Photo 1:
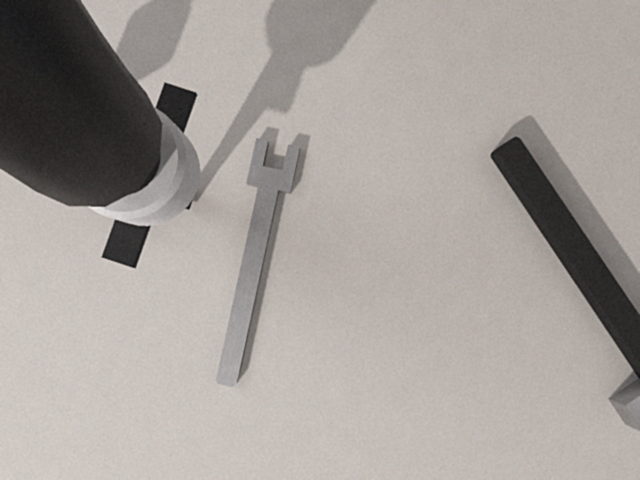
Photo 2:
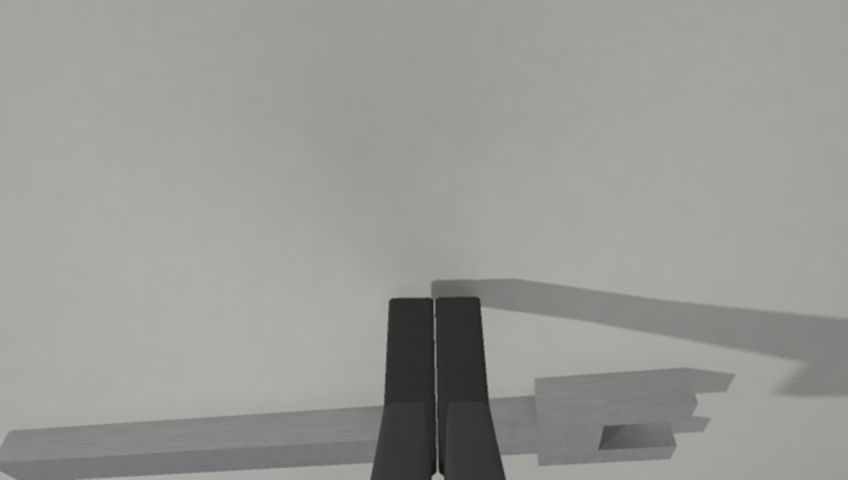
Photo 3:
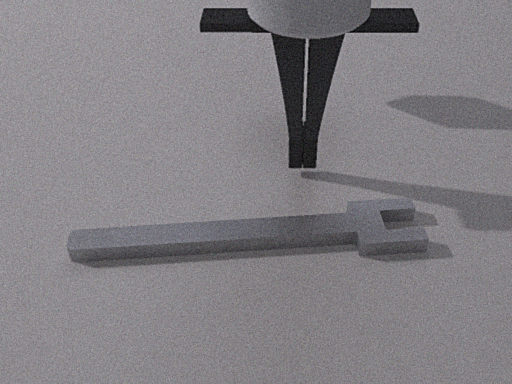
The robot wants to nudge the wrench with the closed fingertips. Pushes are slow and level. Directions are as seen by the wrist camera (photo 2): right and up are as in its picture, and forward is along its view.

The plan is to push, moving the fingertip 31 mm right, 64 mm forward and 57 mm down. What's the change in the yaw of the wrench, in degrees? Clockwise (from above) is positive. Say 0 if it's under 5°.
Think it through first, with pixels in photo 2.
The push goes from (434, 306) to (523, 456).
In photo 2, it goes mostly down.
The center of mass is at (354, 436).
The push's line passes right of the center of mass.
Pushing down, right of the center of mass, turns it clockwise.
Answer: 17
